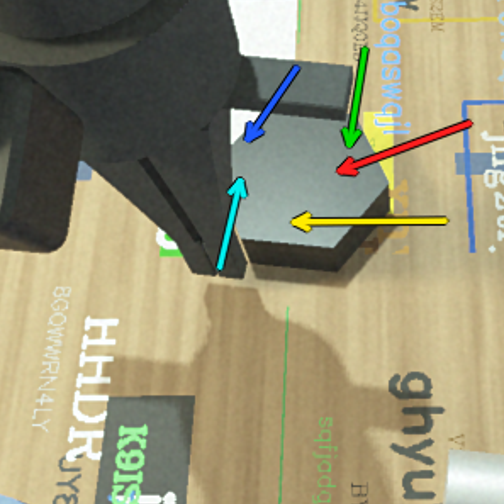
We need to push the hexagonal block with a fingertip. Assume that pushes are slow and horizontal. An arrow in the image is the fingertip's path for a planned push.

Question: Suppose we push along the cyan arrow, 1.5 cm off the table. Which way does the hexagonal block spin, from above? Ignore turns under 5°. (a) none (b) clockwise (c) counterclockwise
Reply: b
